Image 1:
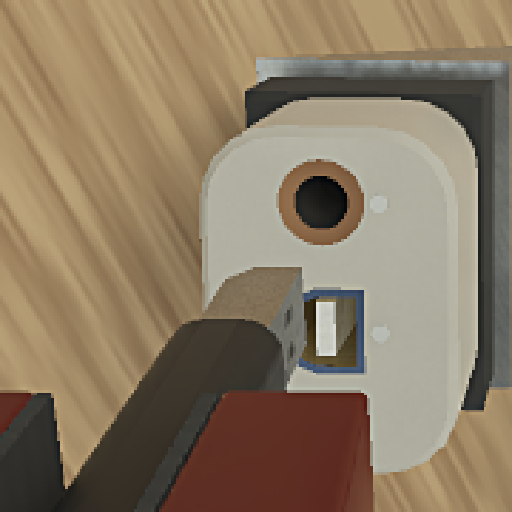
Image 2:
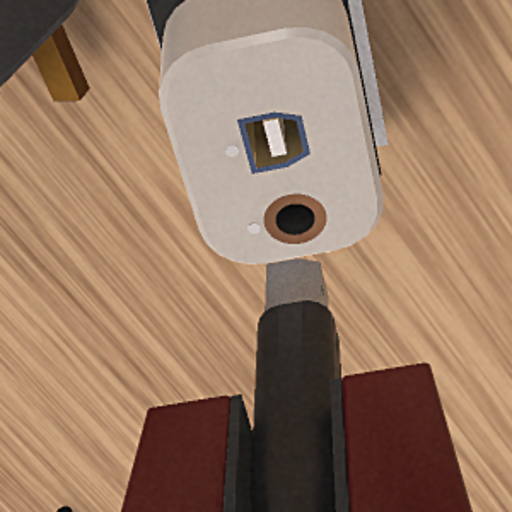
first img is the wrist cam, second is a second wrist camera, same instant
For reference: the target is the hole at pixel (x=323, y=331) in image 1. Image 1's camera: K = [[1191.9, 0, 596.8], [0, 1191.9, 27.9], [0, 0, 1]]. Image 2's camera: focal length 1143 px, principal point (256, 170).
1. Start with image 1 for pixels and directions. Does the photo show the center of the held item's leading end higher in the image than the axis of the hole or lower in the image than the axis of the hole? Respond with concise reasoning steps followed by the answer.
Tip at (266, 304), hole at (323, 331)
Gap along the axis ≈ 20.0 mm
Pushed straight in, it lands at (320, 241)
Its miss has a component of 90.4 px toward the top of the picture
Scale that way ≈ 8.52 px/mm
Offset = 90.4 / 8.52 = 10.6 mm
So: higher

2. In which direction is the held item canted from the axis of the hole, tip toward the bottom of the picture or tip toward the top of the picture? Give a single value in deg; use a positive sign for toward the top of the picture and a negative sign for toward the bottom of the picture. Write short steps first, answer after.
Tip at (266, 304)
10 mm back along its center line: (236, 358)
If it were straight, that would be at (231, 344)
The difference has a component of 14.3 px toward the bottom of the picture
At about 10.91 px/mm, that's 14.3 / 10.91 = 1.3 mm
Its back end leans asin(1.3 / 10) = 7° that way, so its tip points toward the top of the picture
So: 7

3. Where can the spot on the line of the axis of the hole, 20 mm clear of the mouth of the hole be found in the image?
(270, 409)

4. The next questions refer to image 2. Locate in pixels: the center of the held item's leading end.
(298, 282)

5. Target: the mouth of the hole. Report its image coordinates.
(275, 141)

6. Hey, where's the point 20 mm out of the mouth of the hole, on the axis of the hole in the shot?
(282, 223)

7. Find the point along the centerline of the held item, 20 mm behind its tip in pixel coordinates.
(299, 372)

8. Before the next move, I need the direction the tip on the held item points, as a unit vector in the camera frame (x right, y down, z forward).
[0.03, -0.47, 0.88]

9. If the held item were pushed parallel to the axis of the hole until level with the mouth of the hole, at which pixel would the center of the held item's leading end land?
(290, 196)

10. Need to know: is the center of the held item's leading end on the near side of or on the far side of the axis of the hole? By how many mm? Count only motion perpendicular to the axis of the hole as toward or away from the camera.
10.5 mm to the far side
